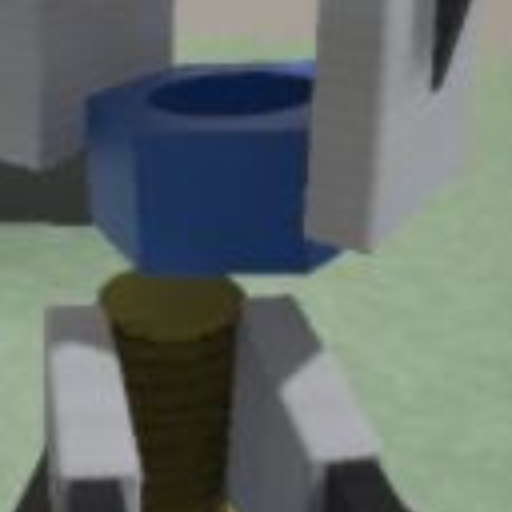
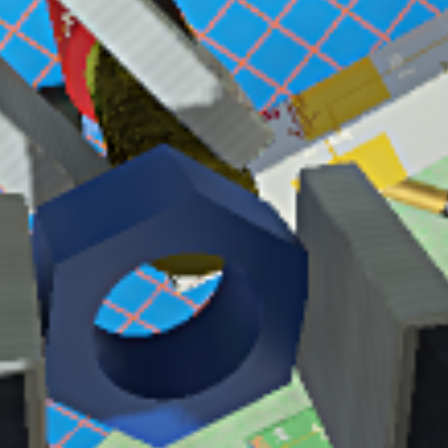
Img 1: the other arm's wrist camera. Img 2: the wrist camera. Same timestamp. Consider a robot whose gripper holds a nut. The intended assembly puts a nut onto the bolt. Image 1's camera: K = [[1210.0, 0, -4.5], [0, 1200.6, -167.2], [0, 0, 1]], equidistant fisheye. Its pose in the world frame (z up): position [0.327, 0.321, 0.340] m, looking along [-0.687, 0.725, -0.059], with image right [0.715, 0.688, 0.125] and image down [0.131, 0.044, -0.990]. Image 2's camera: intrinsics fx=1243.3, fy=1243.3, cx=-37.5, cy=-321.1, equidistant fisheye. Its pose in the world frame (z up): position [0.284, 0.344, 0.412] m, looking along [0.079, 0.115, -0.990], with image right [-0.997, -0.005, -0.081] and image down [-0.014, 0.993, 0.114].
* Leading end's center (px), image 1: x=240, y=226
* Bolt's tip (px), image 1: x=172, y=293
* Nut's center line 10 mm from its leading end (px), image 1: x=236, y=129
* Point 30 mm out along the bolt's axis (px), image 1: x=183, y=11
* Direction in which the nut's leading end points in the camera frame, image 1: [0.08, 1.00, 0.02]
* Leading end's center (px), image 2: x=147, y=267
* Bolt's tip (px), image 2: x=197, y=221
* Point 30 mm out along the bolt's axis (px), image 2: x=252, y=354
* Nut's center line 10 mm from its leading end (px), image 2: x=170, y=311
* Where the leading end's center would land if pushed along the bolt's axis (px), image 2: x=136, y=231
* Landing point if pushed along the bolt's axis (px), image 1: x=234, y=308
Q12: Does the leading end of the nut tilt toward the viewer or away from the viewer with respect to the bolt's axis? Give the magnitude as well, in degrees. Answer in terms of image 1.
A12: 3 degrees toward
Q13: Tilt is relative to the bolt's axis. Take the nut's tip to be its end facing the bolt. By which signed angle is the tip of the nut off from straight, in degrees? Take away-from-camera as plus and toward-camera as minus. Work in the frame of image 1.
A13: -3°
